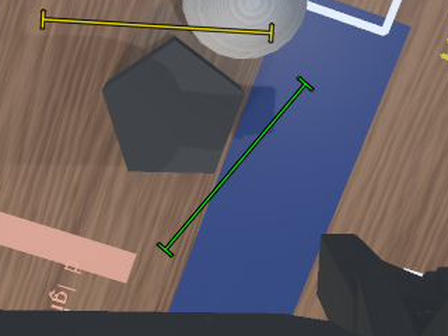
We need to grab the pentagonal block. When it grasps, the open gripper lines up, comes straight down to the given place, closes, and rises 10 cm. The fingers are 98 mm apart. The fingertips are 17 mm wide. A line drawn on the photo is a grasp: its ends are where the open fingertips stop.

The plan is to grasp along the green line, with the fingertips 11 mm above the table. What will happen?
A finger catches its edge, and pushes it aside.
